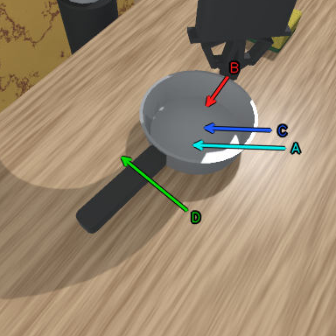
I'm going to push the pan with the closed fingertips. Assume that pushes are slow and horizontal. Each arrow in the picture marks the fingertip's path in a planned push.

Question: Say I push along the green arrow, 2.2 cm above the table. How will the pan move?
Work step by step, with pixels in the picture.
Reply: The push goes from (186, 209) to (122, 157).
In the picture, it goes mostly left.
The center of mass is at (191, 130). Projected to the push's height, it's at (192, 125).
The push's line passes below the center of mass.
Pushing left, below the center of mass, turns it clockwise.
Answer: It slides, and turns clockwise by about 25° (seen from above).
